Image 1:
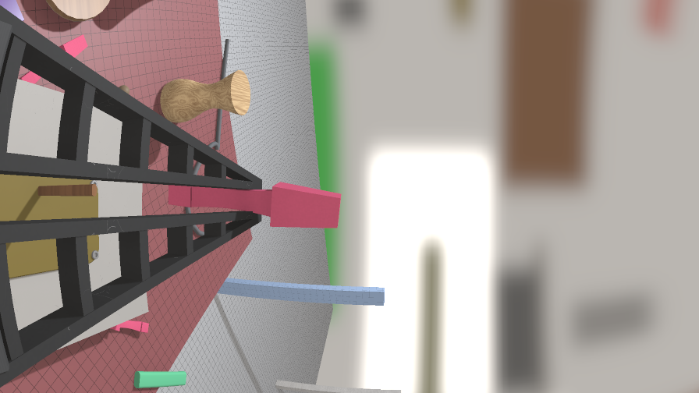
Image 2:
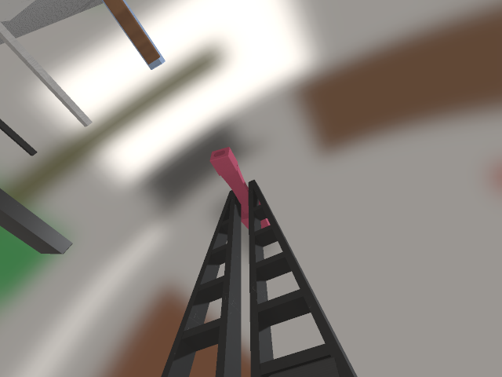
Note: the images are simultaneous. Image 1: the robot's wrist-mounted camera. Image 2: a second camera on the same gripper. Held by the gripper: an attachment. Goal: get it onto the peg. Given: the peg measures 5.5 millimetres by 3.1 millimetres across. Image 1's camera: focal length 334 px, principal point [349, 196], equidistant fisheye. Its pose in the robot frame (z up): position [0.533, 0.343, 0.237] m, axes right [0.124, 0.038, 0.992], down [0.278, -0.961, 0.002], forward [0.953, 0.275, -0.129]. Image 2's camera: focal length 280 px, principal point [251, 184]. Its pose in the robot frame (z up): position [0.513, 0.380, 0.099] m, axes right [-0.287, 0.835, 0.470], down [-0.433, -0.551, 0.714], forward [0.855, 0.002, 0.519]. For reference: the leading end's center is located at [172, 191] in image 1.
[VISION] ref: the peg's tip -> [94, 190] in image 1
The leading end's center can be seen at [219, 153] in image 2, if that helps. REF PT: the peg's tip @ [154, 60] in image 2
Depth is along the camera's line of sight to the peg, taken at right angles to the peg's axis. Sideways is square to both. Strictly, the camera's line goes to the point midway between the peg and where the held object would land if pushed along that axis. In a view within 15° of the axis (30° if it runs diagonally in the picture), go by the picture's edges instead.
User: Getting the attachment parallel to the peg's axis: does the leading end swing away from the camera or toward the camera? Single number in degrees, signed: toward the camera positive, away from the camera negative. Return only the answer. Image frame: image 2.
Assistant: -10
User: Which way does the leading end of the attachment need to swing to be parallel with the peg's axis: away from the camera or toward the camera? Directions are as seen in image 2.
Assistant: Away
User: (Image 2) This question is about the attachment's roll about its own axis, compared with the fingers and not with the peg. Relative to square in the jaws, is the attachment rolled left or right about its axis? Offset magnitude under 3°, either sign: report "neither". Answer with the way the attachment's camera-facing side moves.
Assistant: Left
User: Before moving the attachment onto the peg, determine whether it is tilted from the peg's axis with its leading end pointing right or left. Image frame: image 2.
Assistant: Right
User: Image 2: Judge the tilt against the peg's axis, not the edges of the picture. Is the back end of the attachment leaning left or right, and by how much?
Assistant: Left, 3°
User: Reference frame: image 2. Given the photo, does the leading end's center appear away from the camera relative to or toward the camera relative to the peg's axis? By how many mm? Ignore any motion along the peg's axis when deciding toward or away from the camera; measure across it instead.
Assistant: Away, 3.5 mm
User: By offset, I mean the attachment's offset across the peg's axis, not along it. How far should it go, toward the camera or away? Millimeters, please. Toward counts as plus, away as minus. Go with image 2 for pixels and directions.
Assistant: +3.5 mm
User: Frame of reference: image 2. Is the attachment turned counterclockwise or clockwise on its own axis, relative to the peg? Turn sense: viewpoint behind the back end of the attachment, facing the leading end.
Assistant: Counterclockwise
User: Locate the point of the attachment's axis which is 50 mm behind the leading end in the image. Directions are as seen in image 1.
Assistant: [292, 205]
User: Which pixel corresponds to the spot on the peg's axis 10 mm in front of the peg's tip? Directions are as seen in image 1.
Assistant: [107, 189]
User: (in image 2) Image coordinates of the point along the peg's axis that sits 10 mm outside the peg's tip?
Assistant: [170, 84]
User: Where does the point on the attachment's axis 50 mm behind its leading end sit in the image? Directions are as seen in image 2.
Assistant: [256, 215]
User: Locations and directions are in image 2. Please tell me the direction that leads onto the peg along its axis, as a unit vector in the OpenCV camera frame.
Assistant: [-0.47, -0.71, -0.52]
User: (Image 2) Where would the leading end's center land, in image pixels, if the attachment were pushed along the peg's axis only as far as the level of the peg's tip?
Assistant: [155, 59]
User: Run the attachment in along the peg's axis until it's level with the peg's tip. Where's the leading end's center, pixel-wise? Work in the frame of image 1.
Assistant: [99, 191]
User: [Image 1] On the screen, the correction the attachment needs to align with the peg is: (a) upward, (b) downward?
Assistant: (a) upward
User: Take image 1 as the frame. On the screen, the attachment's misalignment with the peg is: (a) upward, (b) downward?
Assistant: (b) downward
